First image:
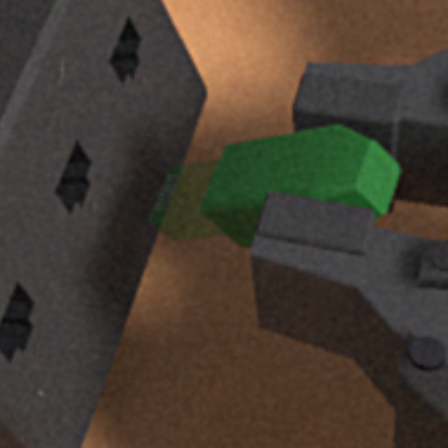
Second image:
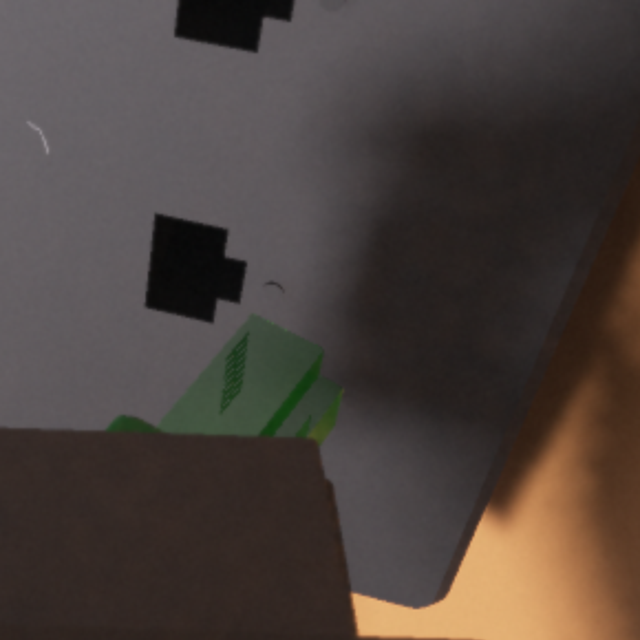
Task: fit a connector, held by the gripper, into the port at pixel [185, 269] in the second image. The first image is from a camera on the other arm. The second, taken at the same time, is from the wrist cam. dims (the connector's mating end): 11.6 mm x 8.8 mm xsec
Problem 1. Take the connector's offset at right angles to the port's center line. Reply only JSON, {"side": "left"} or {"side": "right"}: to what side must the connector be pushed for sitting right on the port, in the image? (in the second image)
{"side": "left"}
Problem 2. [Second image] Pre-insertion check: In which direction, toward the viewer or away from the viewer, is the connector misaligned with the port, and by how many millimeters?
Toward the viewer, 4 mm
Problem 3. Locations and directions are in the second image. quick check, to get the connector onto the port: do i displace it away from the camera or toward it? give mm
away from the camera, 4 mm
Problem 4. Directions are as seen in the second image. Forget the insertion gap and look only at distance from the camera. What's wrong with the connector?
Too close to the camera.
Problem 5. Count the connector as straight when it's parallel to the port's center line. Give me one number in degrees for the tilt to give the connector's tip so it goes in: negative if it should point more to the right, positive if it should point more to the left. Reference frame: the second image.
+19°
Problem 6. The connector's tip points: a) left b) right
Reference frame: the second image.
b
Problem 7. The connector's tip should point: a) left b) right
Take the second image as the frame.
a
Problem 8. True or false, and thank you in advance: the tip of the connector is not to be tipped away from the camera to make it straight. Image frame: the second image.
False
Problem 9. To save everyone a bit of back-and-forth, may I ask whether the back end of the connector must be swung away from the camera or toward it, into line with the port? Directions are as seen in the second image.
Toward
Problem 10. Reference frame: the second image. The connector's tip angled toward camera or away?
toward
